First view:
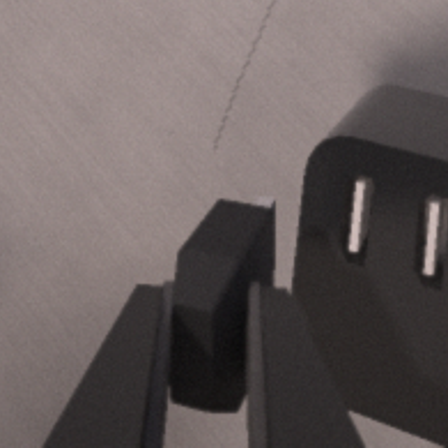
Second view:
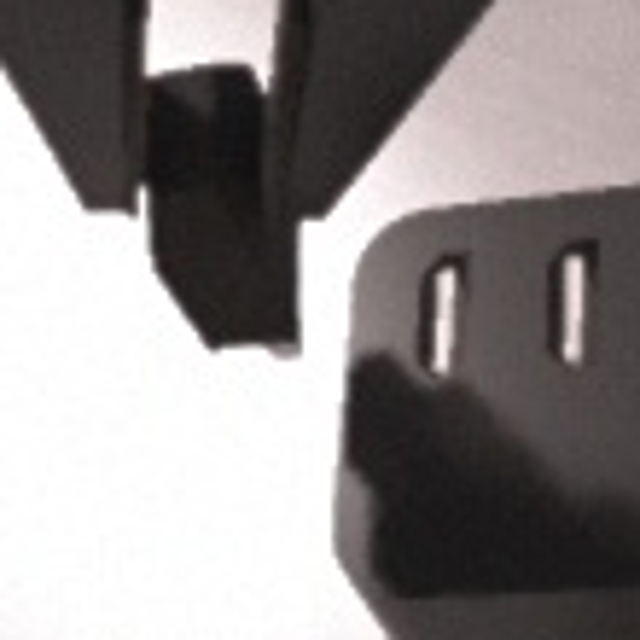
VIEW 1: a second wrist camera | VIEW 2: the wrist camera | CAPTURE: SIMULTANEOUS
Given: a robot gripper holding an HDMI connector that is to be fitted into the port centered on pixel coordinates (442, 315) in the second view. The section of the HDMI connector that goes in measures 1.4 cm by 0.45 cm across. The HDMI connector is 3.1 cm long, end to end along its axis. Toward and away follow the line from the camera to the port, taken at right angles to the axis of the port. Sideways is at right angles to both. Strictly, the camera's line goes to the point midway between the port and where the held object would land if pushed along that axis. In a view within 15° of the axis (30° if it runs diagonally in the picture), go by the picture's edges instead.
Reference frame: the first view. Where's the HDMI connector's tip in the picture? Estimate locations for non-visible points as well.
(262,239)
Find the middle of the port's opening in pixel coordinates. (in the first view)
(355,218)
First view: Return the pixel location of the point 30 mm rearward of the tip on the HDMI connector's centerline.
(192,354)
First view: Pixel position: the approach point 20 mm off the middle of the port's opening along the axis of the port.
(323,271)
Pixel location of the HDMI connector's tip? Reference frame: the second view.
(281,299)
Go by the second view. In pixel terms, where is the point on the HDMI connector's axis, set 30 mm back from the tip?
(181,132)
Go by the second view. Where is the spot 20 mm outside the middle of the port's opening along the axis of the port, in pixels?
(384,199)
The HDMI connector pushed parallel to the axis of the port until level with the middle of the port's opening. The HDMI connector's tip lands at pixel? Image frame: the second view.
(313,352)
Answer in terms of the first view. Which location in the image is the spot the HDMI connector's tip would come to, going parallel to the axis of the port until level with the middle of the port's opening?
(282,215)
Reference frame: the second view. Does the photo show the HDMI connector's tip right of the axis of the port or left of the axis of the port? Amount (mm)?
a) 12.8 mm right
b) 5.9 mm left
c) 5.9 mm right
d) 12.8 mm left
d
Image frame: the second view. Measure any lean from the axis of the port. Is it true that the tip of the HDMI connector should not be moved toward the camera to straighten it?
No
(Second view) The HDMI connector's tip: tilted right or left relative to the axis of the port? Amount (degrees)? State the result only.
Left, 0.4°
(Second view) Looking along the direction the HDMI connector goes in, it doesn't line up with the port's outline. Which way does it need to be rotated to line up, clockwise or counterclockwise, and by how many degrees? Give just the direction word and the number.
clockwise 5.2
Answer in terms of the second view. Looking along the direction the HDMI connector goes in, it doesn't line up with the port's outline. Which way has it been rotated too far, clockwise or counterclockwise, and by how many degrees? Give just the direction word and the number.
counterclockwise 5.2
